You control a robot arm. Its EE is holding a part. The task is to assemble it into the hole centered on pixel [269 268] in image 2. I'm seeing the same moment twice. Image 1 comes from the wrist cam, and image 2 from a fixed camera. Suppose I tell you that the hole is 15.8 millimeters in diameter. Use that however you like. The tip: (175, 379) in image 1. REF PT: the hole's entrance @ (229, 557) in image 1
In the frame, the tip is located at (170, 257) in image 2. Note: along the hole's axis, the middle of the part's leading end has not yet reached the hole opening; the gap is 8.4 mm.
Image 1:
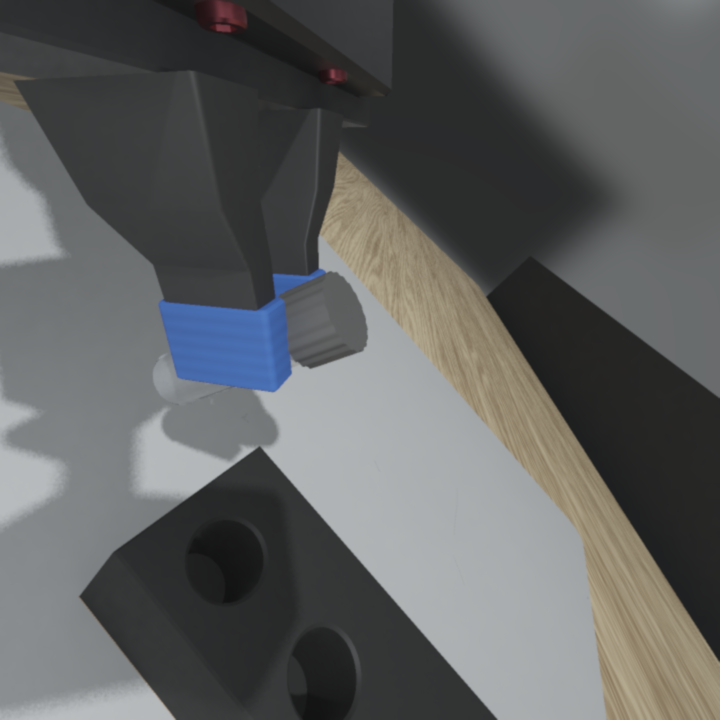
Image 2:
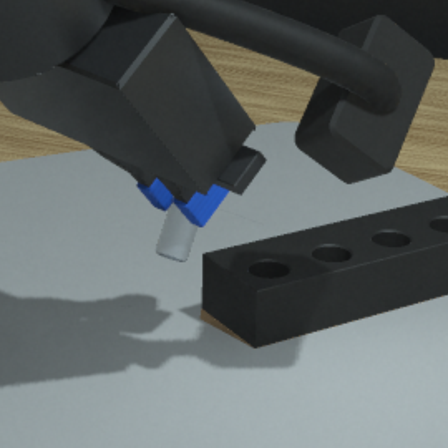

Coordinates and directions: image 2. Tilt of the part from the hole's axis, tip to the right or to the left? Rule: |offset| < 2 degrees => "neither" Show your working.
Tip at (170, 257)
10 mm back along its center line: (178, 232)
If it were straight, that would be at (170, 233)
The difference has a component of 8.0 px to the right
At about 2.73 px/mm, that's 8.0 / 2.73 = 2.9 mm
Its back end leans asin(2.9 / 10) = 17° that way, so its tip points to the left
=> left
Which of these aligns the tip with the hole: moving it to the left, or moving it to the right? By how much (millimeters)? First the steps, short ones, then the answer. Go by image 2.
Tip at (170, 257), hole at (269, 268)
Gap along the axis ≈ 8.4 mm
Pushed straight in, it lands at (170, 277)
Its miss has a component of 98.8 px to the left
Scale that way ≈ 2.67 px/mm
Offset = 98.8 / 2.67 = 37.0 mm
=> 37.0 mm right
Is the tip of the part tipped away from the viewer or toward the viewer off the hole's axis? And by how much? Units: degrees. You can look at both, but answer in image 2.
19 degrees toward
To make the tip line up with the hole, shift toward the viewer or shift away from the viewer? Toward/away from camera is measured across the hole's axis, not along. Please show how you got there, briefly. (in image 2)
Image 2: tip at (170, 257), hole at (269, 268)
Image 1: tip at (175, 379), hole at (229, 557)
Let g be the gap along the axis, d the offset away from image 2's camera, and s the offset to the right in image 2
s ≈ -37.0 mm
In image 2 it looks 2.8 mm out along the axis: 0.9 g + 0.43 d + 0.01 s = 2.8
In image 1 it looks 11.4 mm out along the axis: 0.49 g + 0.77 d - 0.4 s = 11.4
Solving: g = 8.1 mm, d = -9.6 mm
=> away
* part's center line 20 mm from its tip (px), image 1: (242, 352)
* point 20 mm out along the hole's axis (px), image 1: (278, 515)
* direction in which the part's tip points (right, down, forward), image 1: [-0.87, 0.29, 0.39]
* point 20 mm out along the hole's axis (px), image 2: (270, 220)
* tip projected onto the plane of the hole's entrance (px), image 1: (162, 401)
